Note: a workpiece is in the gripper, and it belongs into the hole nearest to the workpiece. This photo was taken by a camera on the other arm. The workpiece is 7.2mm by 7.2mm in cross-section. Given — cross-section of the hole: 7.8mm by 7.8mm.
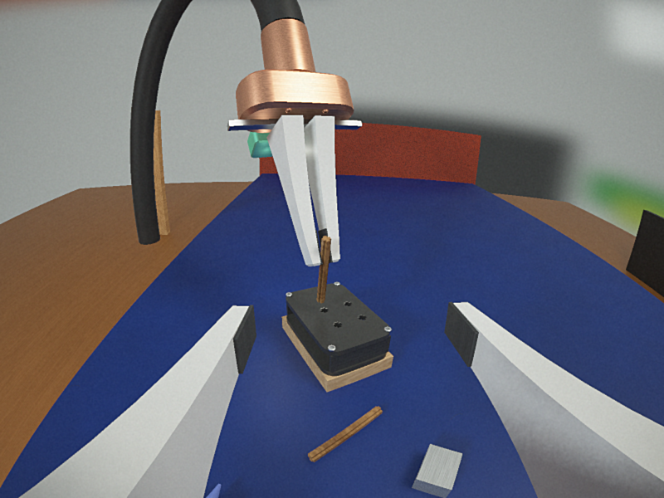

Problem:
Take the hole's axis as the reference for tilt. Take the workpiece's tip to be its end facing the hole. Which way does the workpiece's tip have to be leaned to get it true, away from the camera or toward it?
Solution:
Toward
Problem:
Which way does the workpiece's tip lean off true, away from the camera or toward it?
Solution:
Away
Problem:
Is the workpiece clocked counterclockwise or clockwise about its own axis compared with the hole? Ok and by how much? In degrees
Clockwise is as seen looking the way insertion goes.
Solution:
Hard to tell from this view: probably between 37.0° clockwise and 19.0° counterclockwise. I'd look again from closer, or from another side.
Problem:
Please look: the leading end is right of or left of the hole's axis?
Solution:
Left
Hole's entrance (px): [324, 310]
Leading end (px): [320, 300]
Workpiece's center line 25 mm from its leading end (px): [322, 281]
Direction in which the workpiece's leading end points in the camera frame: [-0.09, 0.79, 0.60]
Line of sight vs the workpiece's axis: 43.7°
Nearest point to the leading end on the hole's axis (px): [324, 300]
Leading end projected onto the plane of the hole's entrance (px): [320, 310]
